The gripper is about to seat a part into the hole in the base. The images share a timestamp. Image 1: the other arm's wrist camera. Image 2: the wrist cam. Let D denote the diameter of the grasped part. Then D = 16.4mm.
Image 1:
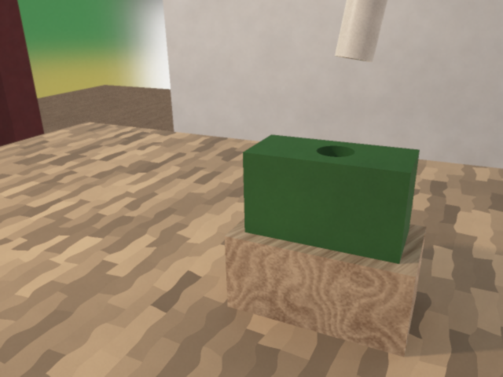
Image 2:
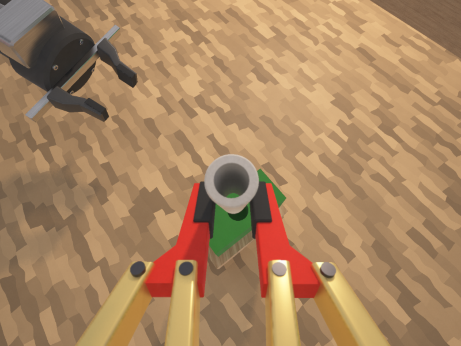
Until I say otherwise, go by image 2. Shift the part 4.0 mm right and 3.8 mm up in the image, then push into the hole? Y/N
No. Tilt the part's top 11° up in the image, pivoting on its tip. Then make that move, and slide it straight in.
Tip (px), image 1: (353, 58)
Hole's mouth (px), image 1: (335, 151)
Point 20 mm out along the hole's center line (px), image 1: (338, 108)
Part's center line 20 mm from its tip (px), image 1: (364, 9)
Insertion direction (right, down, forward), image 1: [0.02, 0.93, 0.37]
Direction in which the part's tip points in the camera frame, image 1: [-0.16, 0.94, 0.29]
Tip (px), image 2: (233, 201)
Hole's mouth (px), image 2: (237, 210)
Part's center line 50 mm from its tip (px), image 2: (232, 193)
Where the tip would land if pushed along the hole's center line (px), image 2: (233, 214)
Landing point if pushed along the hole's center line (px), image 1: (347, 152)
